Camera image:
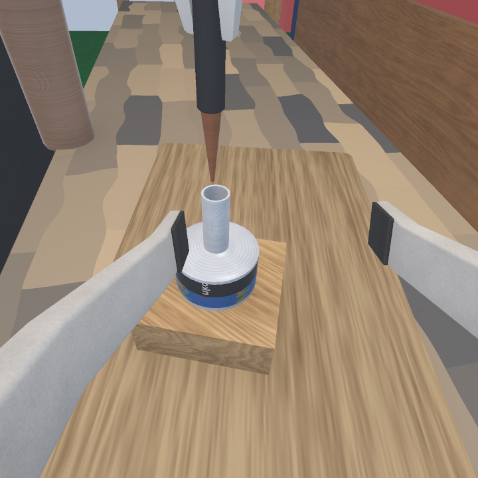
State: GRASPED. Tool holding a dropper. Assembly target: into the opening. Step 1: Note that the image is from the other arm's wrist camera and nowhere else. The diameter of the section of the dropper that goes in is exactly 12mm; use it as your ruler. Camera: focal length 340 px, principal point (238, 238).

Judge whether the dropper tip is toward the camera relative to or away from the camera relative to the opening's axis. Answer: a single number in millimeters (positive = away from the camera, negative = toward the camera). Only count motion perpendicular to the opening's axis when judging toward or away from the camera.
0.3
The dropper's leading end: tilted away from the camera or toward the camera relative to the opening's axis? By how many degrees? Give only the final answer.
0°
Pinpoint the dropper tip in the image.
(212, 180)
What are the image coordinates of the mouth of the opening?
(215, 193)
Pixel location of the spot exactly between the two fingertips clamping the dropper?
(211, 35)
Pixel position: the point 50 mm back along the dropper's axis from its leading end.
(211, 104)
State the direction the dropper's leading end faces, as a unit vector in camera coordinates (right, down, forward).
[-0.04, 0.72, 0.69]
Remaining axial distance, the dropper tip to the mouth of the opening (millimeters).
9.6 mm
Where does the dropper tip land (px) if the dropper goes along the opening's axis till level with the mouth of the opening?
(212, 192)
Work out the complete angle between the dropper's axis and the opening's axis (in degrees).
0°
